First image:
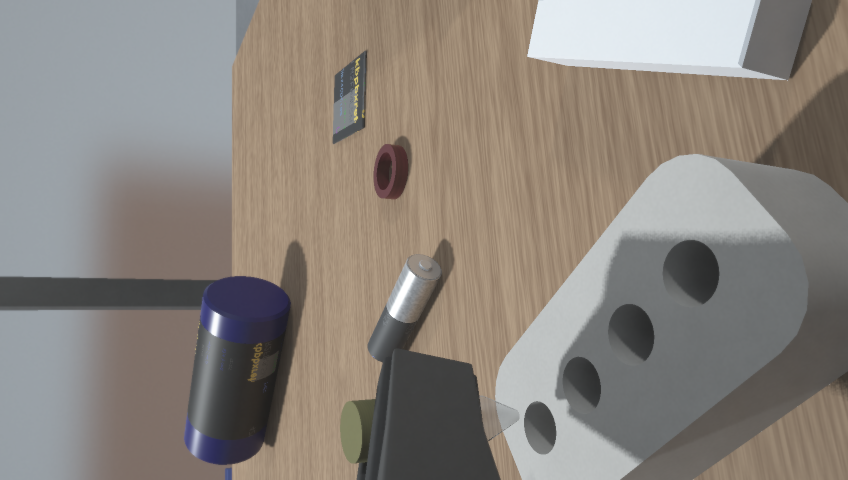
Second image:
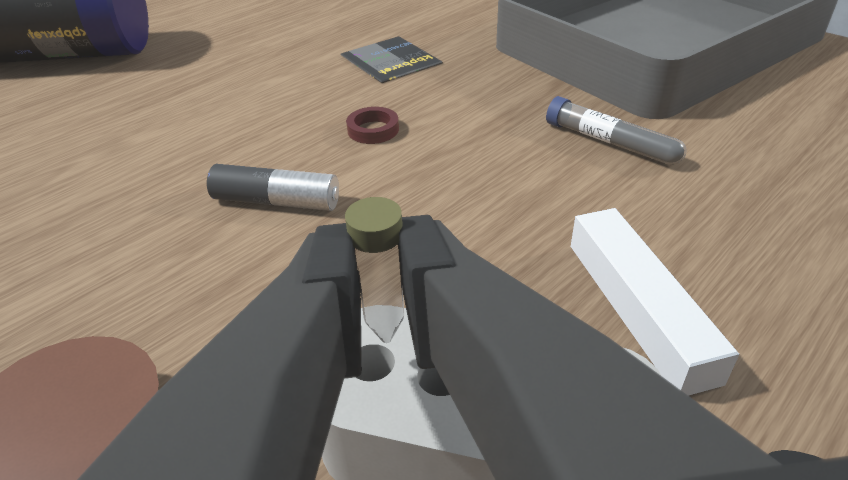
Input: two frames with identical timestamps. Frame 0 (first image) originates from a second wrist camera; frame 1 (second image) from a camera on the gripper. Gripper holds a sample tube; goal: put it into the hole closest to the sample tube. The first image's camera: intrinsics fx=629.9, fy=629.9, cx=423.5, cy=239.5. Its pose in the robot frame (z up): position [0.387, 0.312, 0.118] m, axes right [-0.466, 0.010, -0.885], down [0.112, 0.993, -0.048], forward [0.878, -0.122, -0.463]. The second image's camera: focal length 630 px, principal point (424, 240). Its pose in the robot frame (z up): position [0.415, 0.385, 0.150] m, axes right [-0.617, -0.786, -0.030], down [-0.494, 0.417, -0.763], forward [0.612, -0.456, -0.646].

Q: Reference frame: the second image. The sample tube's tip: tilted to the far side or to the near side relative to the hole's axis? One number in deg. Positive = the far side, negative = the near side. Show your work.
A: Tip at (386, 339)
30 mm back along its center line: (376, 244)
If it were straight, that would be at (376, 244)
The difference has a component of 0.0 px to the near side
At about 3.11 px/mm, that's 0.0 / 3.11 = 0.0 mm
Its back end leans asin(0.0 / 30) = 0° that way
Final answer: 0

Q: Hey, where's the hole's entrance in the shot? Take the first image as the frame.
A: (539, 427)

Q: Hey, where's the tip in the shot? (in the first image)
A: (516, 415)

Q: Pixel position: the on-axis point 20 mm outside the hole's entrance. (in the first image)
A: (463, 436)

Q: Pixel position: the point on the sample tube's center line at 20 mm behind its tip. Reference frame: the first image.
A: (435, 423)

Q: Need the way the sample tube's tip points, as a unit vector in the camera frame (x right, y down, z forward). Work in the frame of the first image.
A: [0.89, 0.05, 0.46]

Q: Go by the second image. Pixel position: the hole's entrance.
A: (371, 362)

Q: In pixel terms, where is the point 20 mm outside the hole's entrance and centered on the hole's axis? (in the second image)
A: (364, 305)

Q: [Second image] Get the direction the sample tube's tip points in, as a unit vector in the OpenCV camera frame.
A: [0.03, 0.76, 0.65]

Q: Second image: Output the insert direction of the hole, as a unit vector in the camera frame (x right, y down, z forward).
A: [0.03, 0.76, 0.65]

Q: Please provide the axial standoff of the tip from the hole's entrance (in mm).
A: 7.9

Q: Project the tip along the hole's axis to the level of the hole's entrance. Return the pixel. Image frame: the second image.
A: (388, 360)

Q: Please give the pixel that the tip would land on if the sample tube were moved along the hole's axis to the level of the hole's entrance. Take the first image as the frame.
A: (545, 412)
